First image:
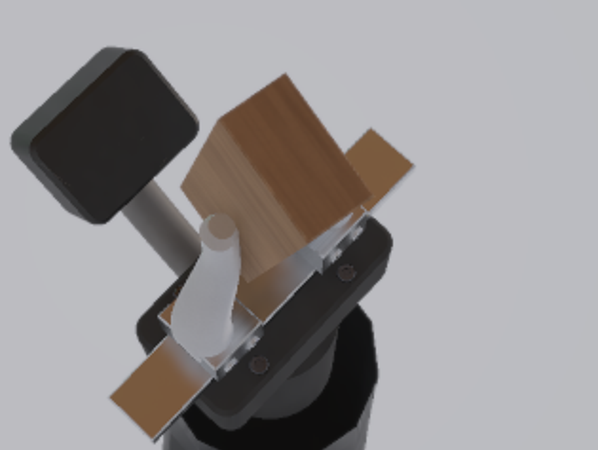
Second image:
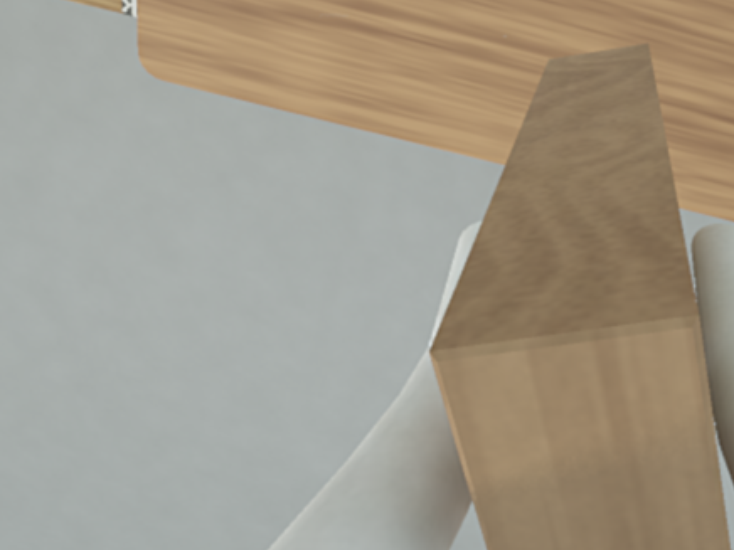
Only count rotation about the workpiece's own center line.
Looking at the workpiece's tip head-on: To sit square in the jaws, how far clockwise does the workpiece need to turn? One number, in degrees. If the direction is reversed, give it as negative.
-10

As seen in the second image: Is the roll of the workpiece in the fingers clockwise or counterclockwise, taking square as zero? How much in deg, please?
Counterclockwise, 10 degrees

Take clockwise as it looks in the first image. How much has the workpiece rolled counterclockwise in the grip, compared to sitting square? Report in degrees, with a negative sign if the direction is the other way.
-10
